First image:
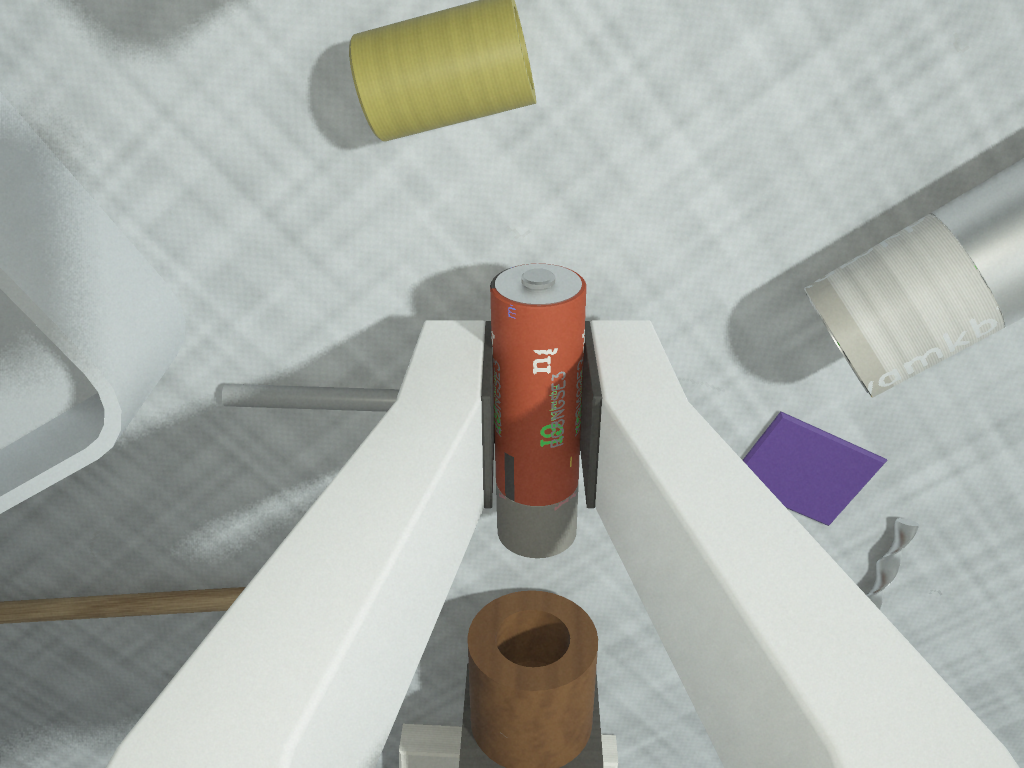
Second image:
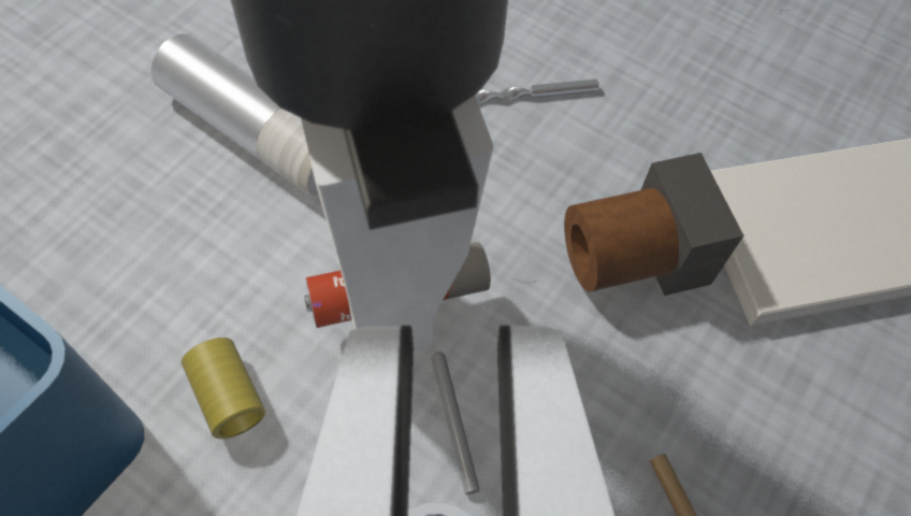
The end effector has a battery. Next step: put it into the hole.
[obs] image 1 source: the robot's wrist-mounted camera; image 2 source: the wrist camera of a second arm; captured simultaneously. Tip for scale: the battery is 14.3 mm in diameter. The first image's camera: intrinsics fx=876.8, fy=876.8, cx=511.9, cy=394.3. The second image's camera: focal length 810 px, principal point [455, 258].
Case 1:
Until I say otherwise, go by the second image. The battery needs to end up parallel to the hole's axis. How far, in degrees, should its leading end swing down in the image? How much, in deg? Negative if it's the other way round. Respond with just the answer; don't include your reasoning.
-1
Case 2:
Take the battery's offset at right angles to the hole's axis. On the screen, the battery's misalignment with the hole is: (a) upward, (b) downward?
(a) upward
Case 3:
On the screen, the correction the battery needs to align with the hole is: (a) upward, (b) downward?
(b) downward
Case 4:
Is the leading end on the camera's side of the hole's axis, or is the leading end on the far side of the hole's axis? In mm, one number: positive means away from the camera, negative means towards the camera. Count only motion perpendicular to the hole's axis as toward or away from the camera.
-2
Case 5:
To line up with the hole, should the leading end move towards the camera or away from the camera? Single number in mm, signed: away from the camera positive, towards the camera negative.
2
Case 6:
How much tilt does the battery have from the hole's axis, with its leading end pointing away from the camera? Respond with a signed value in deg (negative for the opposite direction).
3
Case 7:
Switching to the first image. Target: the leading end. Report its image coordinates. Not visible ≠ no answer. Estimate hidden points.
[536, 531]
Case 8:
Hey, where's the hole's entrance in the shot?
[532, 637]
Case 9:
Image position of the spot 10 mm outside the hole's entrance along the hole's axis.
[533, 601]
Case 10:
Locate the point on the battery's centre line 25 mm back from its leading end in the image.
[537, 419]
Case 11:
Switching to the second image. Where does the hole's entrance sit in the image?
[580, 248]
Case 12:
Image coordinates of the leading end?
[483, 265]
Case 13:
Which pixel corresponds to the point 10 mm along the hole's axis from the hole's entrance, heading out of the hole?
[547, 255]
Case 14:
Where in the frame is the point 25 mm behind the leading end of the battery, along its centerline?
[398, 284]
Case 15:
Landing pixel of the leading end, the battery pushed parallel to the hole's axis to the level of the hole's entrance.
[580, 244]
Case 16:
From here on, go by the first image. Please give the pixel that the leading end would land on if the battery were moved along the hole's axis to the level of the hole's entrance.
[534, 645]
